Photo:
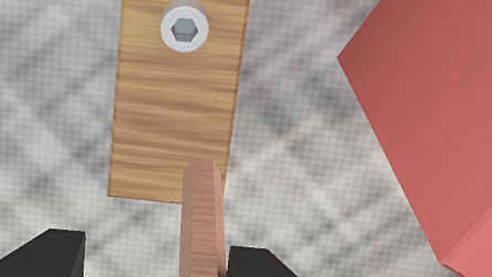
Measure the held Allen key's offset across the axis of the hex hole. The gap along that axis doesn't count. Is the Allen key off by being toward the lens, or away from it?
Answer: Away from the lens, 4.7 mm.
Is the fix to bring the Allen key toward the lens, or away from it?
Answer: Toward the lens, 4.7 mm.
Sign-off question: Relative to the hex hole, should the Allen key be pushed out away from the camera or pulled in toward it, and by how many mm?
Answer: In toward the camera, 4.7 mm
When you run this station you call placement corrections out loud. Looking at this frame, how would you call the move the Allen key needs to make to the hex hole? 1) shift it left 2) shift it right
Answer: 1
